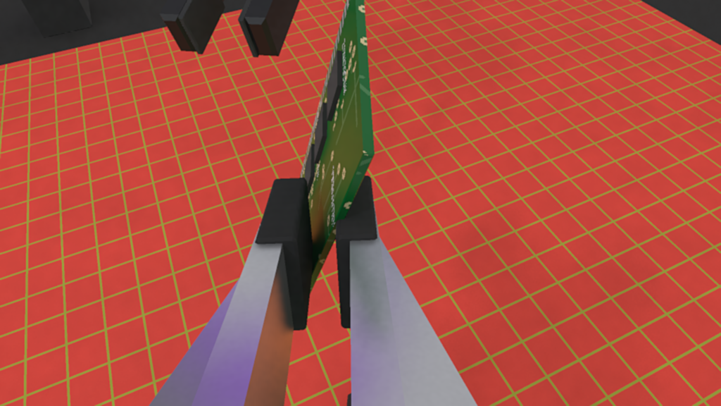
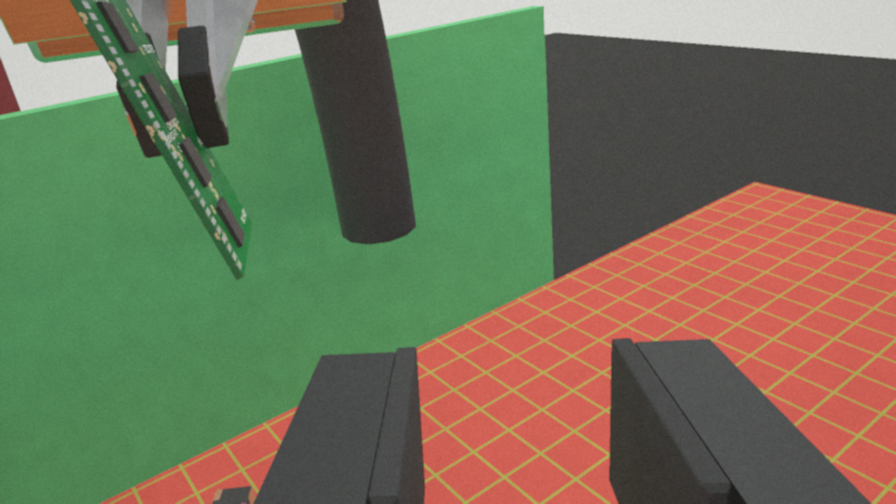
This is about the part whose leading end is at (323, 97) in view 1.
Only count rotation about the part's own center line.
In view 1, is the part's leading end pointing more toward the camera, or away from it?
Away

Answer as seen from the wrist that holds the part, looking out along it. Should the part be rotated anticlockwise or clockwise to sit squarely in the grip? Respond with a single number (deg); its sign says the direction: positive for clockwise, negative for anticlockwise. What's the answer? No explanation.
-16

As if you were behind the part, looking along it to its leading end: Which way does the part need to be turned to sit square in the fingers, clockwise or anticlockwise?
Anticlockwise

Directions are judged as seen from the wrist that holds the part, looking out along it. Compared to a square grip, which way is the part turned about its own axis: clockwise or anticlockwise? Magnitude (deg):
16° clockwise
